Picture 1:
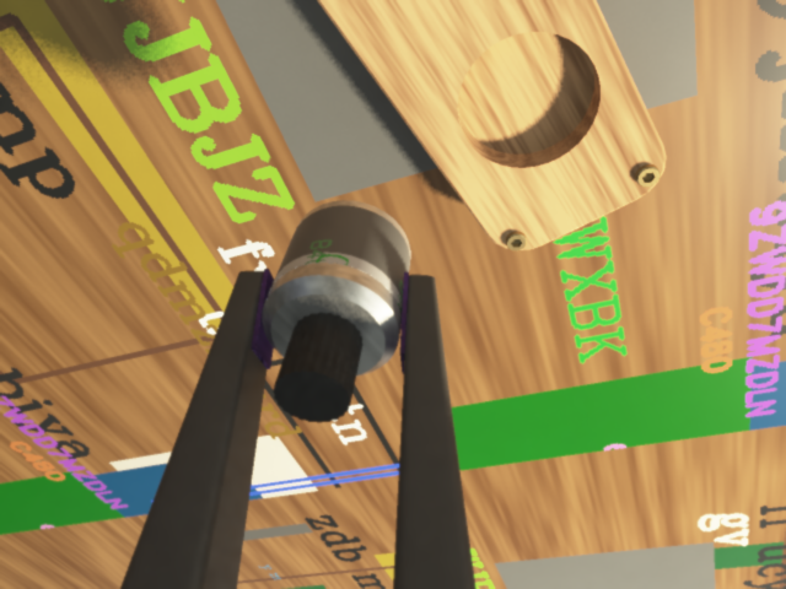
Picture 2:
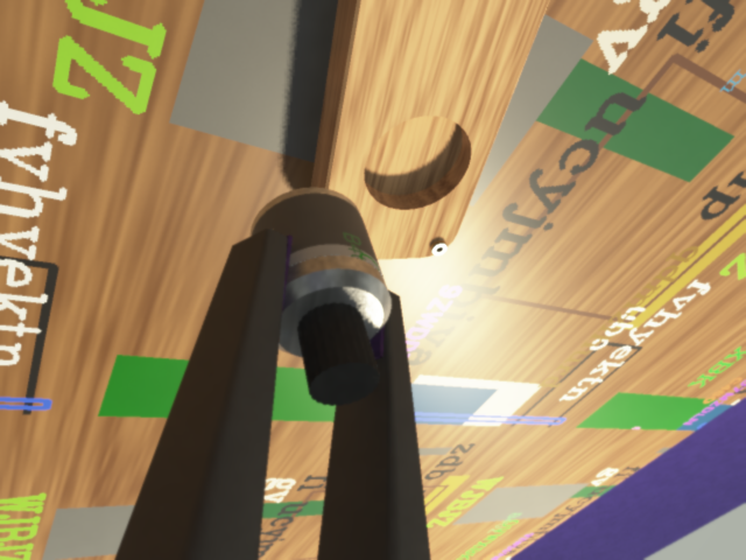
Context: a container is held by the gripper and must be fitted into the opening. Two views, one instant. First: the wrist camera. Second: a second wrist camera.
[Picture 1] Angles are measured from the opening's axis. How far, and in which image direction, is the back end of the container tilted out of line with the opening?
2° to the left
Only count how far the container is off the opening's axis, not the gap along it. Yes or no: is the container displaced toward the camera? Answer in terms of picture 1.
No
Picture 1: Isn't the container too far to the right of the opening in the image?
No
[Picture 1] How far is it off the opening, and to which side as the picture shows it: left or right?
34.6 mm to the left
